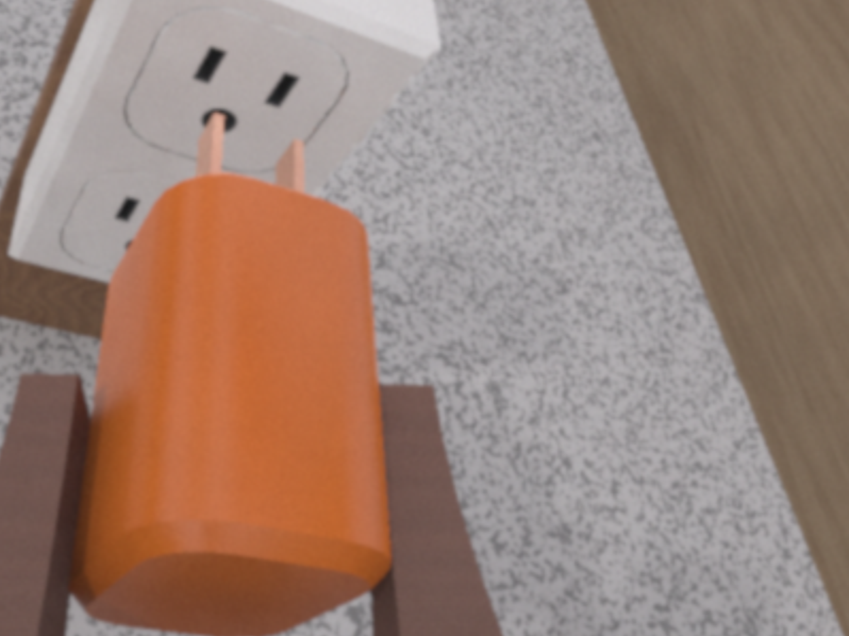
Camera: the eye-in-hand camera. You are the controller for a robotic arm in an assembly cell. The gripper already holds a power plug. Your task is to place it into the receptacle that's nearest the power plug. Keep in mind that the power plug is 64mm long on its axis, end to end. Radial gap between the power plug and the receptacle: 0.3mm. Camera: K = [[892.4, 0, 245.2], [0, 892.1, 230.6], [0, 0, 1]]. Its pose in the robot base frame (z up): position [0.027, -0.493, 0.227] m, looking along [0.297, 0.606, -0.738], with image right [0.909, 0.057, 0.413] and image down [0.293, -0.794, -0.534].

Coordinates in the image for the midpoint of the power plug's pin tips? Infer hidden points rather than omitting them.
(237, 159)
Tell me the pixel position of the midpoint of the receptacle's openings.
(233, 98)
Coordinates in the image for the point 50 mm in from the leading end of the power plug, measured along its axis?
(224, 476)
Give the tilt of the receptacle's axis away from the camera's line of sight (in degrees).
45°
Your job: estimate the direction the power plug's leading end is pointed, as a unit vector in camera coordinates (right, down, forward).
[0.02, -0.80, 0.59]
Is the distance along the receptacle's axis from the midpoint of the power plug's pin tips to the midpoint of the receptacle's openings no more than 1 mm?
No
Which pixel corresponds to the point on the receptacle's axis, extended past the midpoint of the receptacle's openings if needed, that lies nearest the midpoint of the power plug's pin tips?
(230, 168)
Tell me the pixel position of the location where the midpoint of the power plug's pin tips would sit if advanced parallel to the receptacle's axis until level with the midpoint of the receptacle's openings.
(239, 89)
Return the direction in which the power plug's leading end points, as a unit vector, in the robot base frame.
[-0.04, 1.00, 0.00]
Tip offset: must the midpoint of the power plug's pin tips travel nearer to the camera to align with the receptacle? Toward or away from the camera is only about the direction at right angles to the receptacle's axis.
No
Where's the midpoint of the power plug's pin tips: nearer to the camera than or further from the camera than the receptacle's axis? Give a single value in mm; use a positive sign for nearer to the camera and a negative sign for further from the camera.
2.1
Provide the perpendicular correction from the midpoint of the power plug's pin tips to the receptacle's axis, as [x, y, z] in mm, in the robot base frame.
[-0.1, 0.0, -2.3]
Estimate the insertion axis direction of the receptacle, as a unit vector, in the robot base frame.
[-0.04, 1.00, 0.00]
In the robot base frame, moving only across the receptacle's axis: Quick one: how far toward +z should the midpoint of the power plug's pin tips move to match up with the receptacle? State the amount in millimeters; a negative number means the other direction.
-2.3
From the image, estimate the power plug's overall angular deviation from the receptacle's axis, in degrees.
0°
